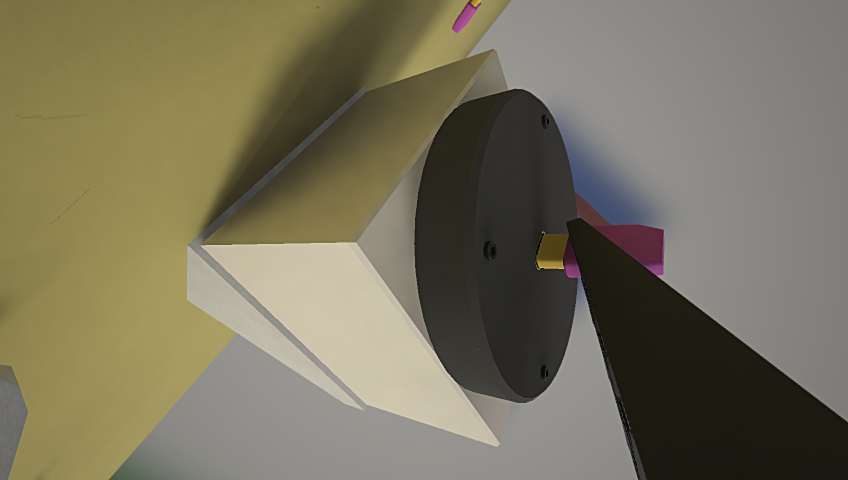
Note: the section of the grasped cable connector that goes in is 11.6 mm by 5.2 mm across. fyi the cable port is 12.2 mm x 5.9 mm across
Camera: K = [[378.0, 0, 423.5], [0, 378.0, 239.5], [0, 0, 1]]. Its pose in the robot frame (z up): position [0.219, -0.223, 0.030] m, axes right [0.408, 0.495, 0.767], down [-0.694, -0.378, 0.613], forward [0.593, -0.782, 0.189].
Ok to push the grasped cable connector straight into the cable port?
Yes. It's lined up and straight, so guide it straight in.
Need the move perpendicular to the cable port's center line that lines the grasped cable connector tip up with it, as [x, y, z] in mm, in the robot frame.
[0.2, 0.0, 0.0]
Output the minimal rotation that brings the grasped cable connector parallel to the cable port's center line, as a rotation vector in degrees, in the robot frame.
[-1, 0, 0]
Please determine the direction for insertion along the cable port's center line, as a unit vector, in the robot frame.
[0.00, -0.86, -0.50]
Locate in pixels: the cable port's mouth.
(541, 250)
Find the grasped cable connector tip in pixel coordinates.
(541, 250)
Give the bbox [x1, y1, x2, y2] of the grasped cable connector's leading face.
[536, 234, 546, 267]
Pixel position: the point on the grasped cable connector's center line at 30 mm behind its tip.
(655, 251)
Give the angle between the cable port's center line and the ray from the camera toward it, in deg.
72 deg
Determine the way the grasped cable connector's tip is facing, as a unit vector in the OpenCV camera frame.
[-0.82, 0.01, 0.57]
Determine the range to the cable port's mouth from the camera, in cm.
12.2 cm
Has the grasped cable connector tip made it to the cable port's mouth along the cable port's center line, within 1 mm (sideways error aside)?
Yes
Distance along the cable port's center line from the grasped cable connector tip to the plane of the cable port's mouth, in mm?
0.2 mm
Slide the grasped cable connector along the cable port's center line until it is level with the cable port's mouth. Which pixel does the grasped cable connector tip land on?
(541, 250)
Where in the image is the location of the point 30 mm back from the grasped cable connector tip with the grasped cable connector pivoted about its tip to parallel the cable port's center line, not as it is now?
(655, 250)
